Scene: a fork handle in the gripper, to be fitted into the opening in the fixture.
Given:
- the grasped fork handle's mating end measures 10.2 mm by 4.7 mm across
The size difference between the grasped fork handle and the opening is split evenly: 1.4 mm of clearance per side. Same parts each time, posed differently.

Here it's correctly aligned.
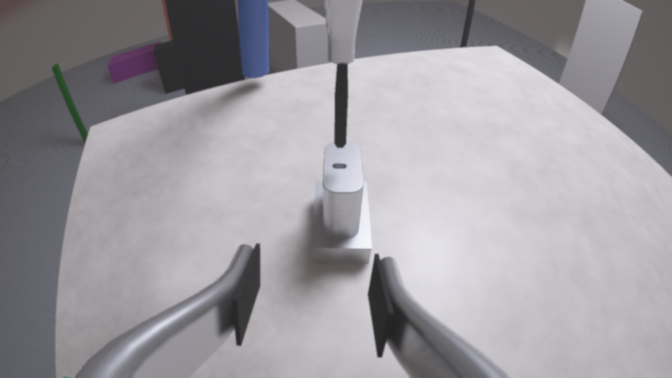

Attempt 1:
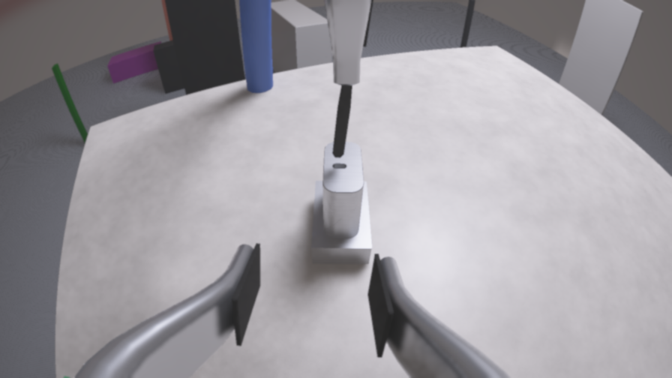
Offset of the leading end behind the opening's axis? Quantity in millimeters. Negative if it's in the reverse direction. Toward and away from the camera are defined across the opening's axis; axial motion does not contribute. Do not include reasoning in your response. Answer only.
0.7
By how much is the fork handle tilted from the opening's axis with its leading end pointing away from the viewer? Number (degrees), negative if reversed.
5

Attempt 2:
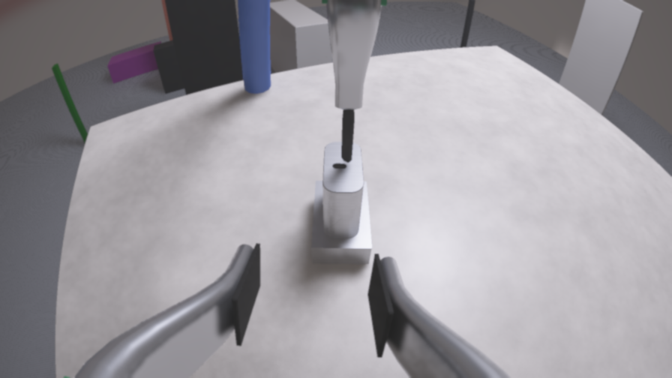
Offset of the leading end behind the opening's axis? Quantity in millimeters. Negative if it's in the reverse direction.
4.6
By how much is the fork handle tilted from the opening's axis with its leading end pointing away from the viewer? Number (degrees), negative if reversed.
14
